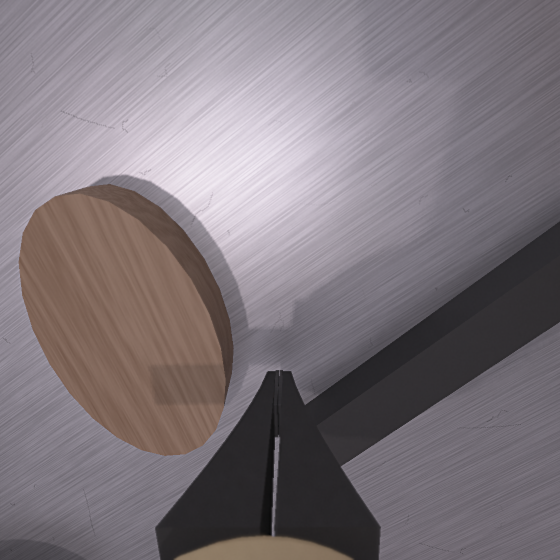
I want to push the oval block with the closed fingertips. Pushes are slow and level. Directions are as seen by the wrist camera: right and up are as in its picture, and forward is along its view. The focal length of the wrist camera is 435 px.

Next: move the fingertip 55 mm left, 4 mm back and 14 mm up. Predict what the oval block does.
It slides, and turns clockwise by about 10° (seen from above).

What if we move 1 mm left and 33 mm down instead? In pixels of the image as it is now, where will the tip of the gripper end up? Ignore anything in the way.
(277, 467)

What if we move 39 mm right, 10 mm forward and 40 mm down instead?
(373, 474)

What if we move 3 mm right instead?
(288, 384)
